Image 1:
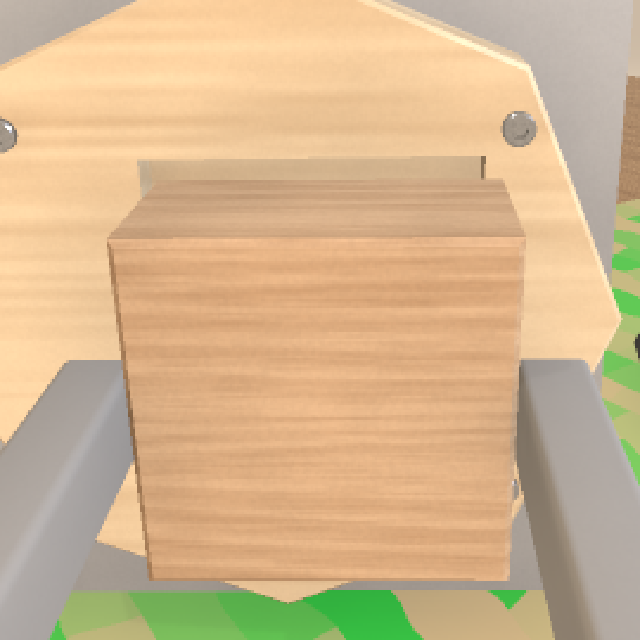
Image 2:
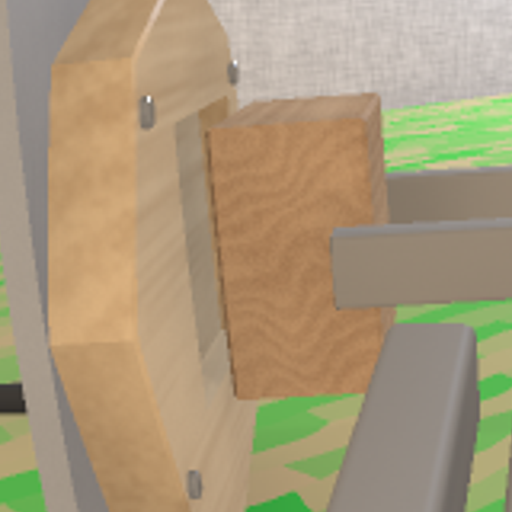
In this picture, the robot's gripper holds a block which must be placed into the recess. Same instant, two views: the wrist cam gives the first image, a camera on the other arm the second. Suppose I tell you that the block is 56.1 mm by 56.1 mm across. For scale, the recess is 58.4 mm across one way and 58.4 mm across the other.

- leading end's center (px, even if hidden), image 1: (334, 334)
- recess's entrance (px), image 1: (317, 318)
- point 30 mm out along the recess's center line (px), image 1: (302, 397)
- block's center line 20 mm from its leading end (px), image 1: (327, 387)
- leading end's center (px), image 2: (240, 238)
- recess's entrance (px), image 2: (216, 239)
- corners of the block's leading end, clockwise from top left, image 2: (205, 133), (249, 106), (269, 321), (233, 394)
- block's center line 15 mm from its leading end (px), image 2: (306, 234)
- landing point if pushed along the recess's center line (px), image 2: (219, 240)
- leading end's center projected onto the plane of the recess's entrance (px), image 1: (336, 323)
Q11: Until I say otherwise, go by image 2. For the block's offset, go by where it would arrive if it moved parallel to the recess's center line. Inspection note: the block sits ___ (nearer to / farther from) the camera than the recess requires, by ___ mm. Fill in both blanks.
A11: Farther from, 3 mm
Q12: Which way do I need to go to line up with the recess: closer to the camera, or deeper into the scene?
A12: Closer to the camera.
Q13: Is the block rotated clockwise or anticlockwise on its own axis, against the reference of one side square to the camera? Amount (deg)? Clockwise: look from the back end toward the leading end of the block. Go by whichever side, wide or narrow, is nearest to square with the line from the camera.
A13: 12° anticlockwise
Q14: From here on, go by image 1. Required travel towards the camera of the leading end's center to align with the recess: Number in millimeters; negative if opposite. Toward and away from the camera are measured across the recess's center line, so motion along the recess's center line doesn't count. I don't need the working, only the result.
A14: 0
